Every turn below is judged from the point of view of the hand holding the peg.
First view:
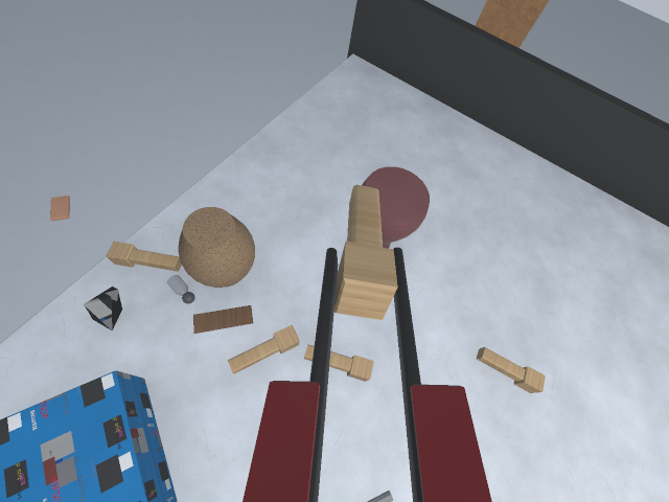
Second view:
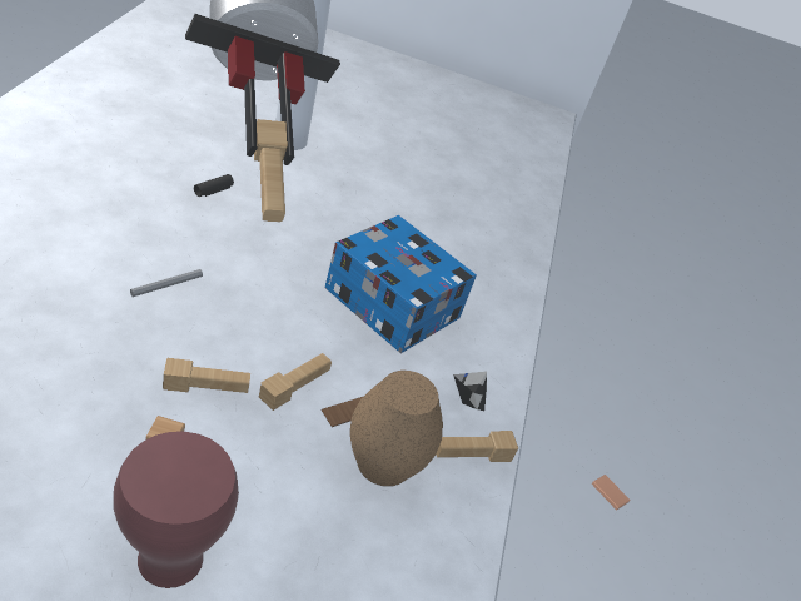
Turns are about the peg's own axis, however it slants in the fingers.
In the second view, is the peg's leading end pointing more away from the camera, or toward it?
toward
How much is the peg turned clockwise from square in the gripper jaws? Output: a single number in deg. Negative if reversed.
+14
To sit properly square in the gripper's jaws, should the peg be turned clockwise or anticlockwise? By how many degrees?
anticlockwise, 14 degrees
